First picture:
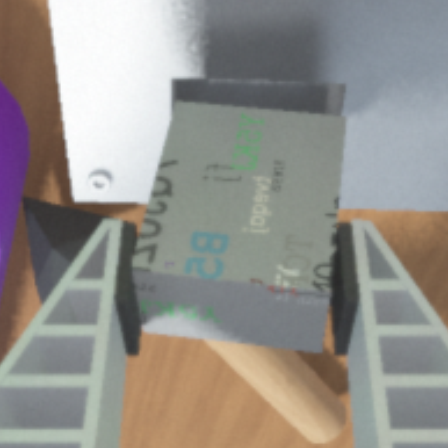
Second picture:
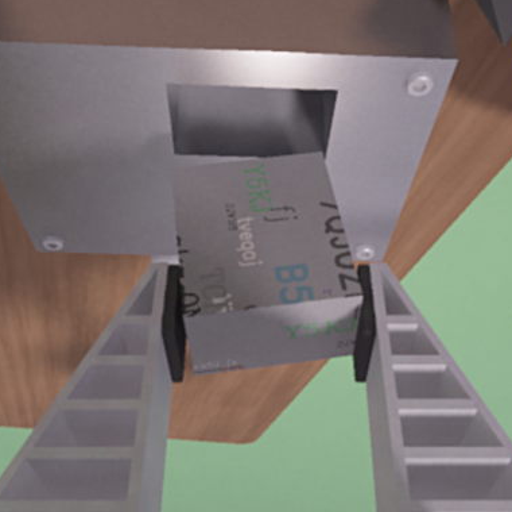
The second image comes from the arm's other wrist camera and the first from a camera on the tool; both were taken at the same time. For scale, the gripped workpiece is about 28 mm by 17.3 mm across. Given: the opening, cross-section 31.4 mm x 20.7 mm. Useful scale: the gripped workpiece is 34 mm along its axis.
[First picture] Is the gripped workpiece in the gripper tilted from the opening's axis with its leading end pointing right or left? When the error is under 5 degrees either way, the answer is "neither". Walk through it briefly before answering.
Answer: Leading end at (259, 145)
30 mm back along its center line: (234, 291)
If it were straight, that would be at (265, 268)
The difference has a component of 32.7 px left
At about 6.84 px/mm, that's 32.7 / 6.84 = 4.8 mm
Its tail end leans asin(4.8 / 30) = 9° that way, so its leading end points right
=> Right
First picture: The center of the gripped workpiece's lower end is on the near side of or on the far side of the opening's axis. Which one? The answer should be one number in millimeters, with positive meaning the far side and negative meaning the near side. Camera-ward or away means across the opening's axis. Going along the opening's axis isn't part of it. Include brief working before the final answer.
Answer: The first picture: leading end at (259, 145), opening at (255, 128)
The second picture: leading end at (248, 193), opening at (251, 124)
Let g be the gap along the axis, d the offset away from the first picture's camera, and s the offset to the right in the first picture
s ≈ 0.6 mm
In the first picture it looks 2.8 mm out along the axis: 0.57 g + 0.82 d = 2.8
In the second picture it looks 13.0 mm out along the axis: 0.76 g - 0.64 d + 0.06 s = 13.0
Solving: g = 12.6 mm, d = -5.3 mm
=> -5.3
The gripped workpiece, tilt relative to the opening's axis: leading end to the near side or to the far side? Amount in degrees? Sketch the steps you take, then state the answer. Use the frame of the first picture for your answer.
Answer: If it were straight, the gripped workpiece would be seen about 36° from end-on
It's seen about 47° from end-on
Its tail end leans 47 - 36 = 11° to the far side, so its leading end points to the near side
=> Near side, 11 degrees
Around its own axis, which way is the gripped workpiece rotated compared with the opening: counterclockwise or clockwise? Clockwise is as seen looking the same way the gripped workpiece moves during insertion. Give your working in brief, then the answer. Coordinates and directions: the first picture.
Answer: Across its leading end, its midline runs from (179, 137) to (341, 153)
Matched to the opening, that would run from (178, 135) to (341, 155)
So it's rolled about 3° counterclockwise
=> Counterclockwise
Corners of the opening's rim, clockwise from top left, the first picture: (170, 77), (346, 83), (332, 175), (171, 170)
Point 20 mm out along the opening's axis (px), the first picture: (258, 196)
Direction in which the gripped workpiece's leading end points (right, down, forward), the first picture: [0.14, -0.81, 0.58]
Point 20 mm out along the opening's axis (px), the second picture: (249, 210)
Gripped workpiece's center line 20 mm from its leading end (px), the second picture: (262, 273)
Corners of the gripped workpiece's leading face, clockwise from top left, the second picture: (170, 167), (322, 151), (318, 216), (181, 232)
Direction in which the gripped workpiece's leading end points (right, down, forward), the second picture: [-0.14, -0.78, 0.60]
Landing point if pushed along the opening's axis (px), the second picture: (250, 141)
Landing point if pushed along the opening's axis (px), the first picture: (257, 104)
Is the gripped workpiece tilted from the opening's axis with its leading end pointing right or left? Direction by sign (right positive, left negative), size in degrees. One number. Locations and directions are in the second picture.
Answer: -8
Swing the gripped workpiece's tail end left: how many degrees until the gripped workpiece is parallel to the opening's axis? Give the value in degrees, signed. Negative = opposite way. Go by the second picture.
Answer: +8
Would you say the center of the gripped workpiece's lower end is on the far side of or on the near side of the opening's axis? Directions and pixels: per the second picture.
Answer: Far side
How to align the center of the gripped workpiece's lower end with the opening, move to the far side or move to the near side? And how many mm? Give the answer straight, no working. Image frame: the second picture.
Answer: Near side, 5.2 mm
